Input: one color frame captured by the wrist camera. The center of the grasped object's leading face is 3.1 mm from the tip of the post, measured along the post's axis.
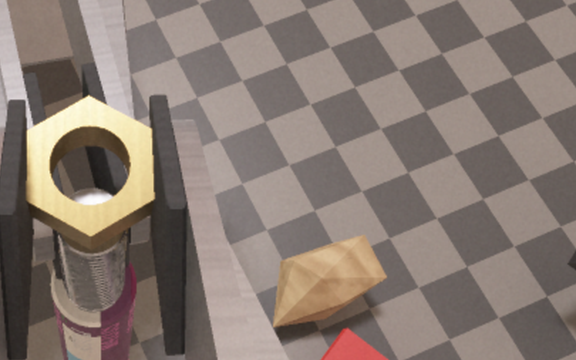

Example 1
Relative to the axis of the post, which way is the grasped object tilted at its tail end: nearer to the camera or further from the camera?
Nearer
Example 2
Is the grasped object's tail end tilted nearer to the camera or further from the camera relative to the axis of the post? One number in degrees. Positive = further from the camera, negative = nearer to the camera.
-5
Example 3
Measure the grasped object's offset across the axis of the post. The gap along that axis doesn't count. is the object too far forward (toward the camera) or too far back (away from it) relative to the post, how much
too far back, 4.4 mm
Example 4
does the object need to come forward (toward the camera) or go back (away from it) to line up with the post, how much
forward, 4.4 mm
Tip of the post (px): (91, 221)
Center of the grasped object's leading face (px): (90, 182)
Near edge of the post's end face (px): (92, 255)
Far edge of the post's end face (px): (90, 187)
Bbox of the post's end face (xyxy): [56, 187, 126, 255]
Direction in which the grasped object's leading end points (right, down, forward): [0.02, 0.38, 0.92]
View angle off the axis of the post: 18°
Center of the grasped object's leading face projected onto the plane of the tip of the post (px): (90, 190)
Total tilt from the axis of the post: 5°
